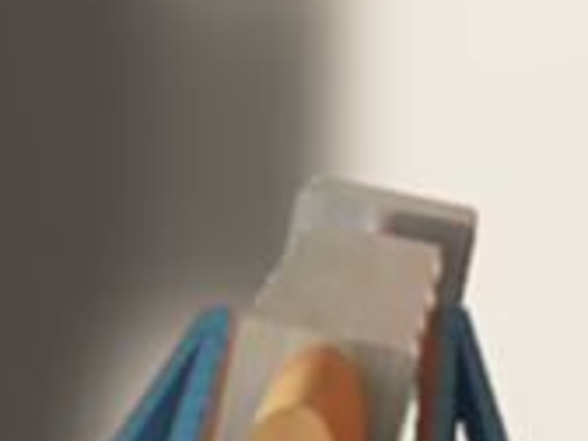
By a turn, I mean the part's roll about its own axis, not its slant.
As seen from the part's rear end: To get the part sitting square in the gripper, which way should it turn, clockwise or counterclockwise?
counterclockwise

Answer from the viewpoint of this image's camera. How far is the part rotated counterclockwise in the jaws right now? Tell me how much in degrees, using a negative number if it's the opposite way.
-11.5

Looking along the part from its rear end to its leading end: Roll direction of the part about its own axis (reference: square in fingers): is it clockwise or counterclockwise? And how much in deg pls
clockwise, 11.5°

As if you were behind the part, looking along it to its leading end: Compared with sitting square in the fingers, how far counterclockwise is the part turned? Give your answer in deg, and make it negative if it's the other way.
-11.5
